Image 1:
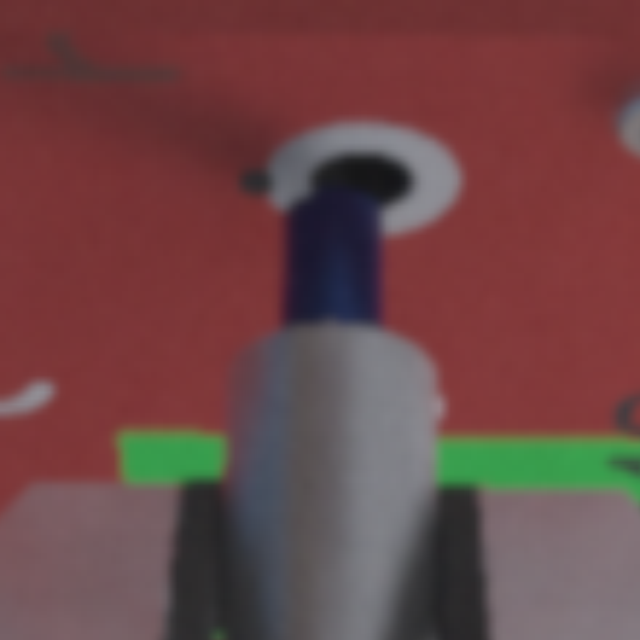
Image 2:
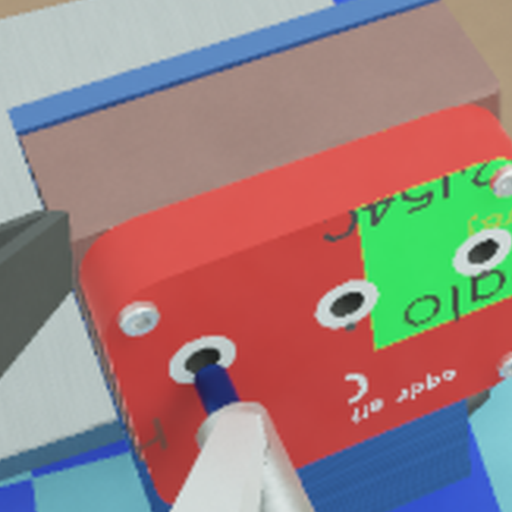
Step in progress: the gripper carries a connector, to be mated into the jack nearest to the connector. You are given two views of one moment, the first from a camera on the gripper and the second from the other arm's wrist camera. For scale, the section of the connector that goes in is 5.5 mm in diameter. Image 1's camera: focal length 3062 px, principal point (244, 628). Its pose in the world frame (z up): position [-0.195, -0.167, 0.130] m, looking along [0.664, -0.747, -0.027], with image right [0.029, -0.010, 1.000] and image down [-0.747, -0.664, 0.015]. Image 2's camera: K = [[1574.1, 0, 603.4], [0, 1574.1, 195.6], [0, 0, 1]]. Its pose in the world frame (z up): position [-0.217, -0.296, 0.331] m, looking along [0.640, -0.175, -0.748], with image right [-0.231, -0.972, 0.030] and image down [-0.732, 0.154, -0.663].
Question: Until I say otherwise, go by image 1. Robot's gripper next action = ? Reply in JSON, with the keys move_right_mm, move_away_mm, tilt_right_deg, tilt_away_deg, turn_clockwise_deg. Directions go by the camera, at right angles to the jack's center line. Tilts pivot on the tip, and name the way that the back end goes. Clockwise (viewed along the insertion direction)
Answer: {"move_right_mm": 1.5, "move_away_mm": -0.1, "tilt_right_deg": 0, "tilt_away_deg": 0, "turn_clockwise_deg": 0}
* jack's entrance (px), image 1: (362, 181)
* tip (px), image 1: (333, 205)
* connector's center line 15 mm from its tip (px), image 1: (329, 447)
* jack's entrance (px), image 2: (202, 360)
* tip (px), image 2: (208, 373)
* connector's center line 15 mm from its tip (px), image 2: (241, 446)
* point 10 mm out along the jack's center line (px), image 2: (224, 408)
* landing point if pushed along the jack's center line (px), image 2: (204, 365)
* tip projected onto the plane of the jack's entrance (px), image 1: (333, 181)
